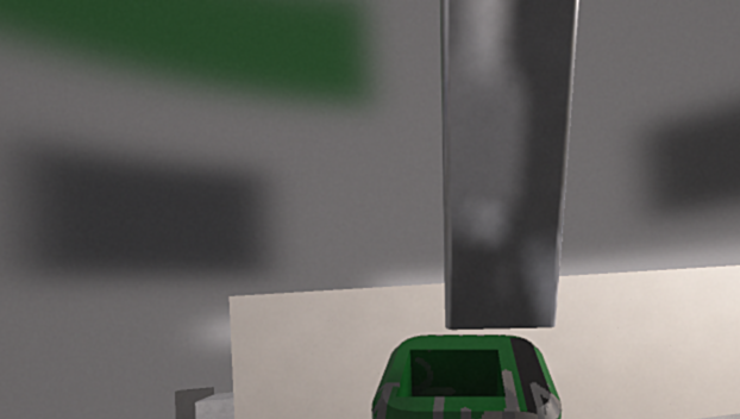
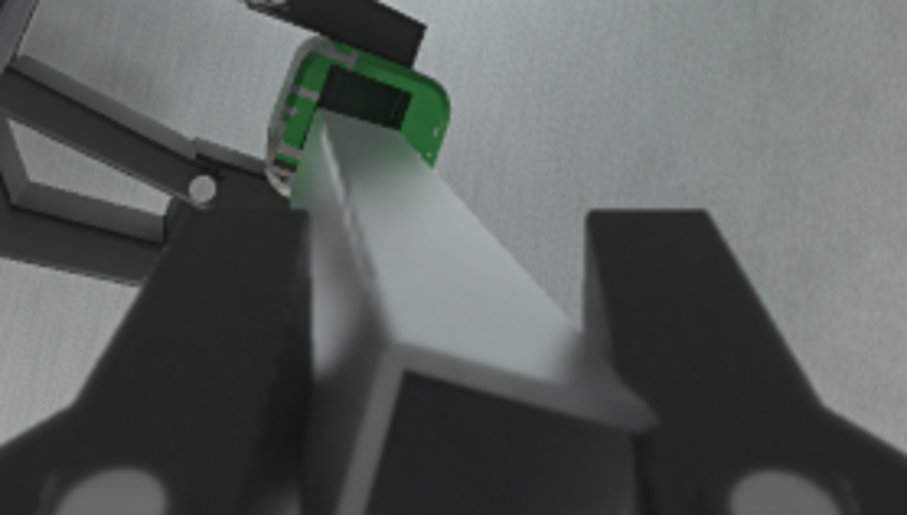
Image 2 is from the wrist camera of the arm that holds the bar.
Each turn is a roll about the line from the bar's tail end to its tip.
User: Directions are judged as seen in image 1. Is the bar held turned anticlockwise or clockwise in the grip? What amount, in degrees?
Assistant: clockwise, 16 degrees
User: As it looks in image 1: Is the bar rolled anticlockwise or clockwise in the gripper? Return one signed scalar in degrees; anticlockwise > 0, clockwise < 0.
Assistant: -16
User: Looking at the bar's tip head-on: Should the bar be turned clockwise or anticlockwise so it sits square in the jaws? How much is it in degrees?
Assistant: clockwise, 16 degrees
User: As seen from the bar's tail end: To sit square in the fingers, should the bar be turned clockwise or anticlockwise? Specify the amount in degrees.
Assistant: anticlockwise, 16 degrees
